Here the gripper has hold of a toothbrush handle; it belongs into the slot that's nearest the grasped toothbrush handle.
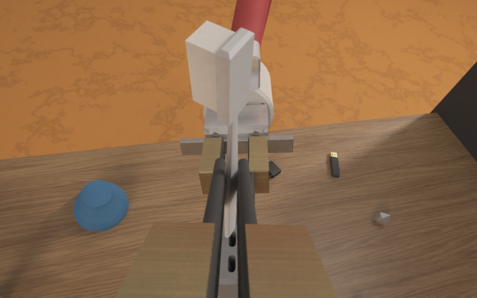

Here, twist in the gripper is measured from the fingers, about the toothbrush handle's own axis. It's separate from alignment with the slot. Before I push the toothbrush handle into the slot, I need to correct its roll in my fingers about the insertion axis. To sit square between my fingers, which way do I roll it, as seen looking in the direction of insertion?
Counterclockwise
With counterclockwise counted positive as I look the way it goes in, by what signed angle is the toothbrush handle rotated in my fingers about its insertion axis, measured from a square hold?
-30°
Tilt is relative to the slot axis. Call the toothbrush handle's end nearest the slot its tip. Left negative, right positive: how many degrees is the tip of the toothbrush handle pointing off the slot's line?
-5°
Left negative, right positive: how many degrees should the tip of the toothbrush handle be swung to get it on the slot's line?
5°
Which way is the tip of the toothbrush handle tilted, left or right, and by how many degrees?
Left, 5 degrees
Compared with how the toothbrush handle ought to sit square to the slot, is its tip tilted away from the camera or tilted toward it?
Away from the camera
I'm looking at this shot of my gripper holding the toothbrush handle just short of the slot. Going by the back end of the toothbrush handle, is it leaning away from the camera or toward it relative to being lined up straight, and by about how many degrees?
Toward the camera, 5°
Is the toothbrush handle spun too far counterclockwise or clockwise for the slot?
Clockwise
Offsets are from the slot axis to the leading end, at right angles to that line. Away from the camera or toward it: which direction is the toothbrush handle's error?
Away from the camera.
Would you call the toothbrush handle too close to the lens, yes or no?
No
